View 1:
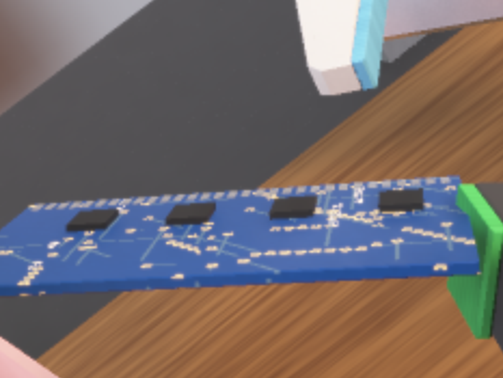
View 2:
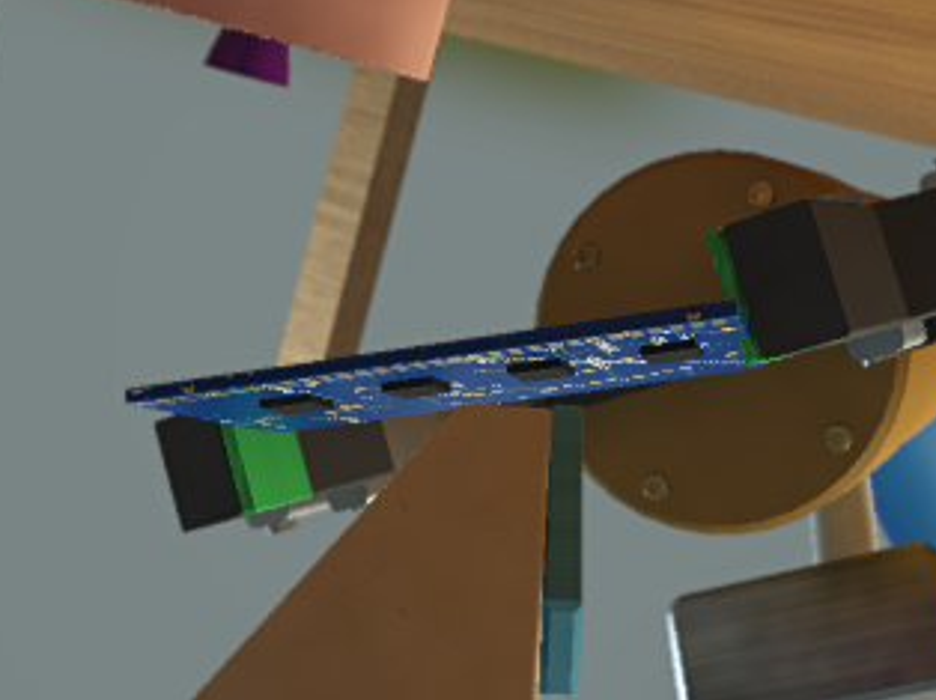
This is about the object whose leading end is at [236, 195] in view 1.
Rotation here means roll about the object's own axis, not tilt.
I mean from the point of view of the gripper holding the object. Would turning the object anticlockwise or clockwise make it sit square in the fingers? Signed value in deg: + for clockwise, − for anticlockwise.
7

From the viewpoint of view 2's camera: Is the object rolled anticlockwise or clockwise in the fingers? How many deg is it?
Clockwise, 7°

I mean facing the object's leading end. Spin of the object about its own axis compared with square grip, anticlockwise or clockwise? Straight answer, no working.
Clockwise

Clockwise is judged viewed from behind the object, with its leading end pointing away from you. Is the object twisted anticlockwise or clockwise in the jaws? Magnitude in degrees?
Anticlockwise, 7°
